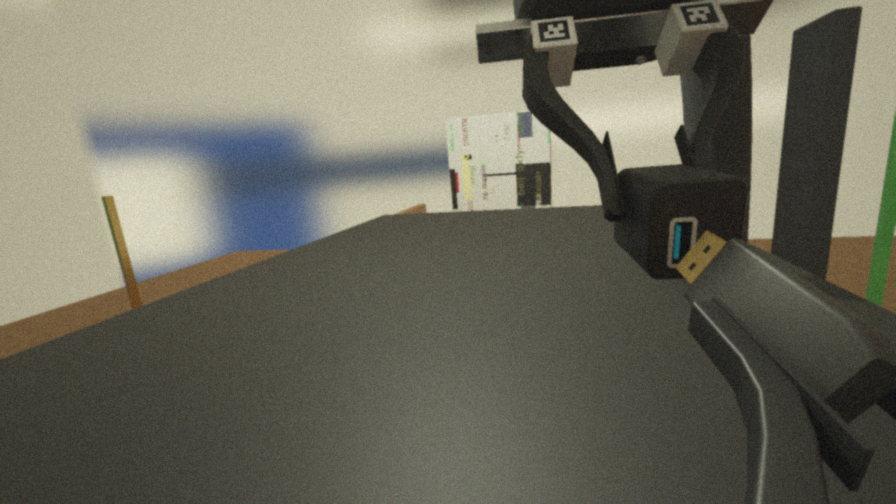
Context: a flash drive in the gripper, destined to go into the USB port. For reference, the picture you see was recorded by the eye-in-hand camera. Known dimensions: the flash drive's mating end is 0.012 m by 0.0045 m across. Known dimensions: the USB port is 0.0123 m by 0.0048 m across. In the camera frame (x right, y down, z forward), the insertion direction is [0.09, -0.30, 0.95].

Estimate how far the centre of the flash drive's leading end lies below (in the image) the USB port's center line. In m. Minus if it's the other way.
0.0000

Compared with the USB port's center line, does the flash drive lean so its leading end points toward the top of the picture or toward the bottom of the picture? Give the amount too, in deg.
up, 4.6°

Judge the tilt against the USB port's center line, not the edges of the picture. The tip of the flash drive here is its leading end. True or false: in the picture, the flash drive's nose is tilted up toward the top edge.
True

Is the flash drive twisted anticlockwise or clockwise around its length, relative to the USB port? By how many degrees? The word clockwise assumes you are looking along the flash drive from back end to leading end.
clockwise, 31.6°

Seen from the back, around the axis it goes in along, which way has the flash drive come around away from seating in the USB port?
Clockwise

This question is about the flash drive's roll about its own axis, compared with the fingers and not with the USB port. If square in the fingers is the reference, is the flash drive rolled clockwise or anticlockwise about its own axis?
clockwise

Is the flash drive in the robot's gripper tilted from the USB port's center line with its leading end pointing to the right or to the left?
right

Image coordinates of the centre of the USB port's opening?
(681, 243)

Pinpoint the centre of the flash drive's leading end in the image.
(697, 253)

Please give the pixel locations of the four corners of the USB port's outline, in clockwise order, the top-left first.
(674, 222), (692, 221), (689, 263), (671, 264)

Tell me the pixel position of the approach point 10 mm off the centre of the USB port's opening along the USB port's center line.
(699, 254)

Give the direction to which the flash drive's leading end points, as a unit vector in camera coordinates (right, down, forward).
[0.13, -0.37, 0.92]

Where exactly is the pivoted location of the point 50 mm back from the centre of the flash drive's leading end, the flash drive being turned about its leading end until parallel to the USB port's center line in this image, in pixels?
(872, 366)

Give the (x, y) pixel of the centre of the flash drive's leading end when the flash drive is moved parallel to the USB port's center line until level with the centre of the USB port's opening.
(681, 242)
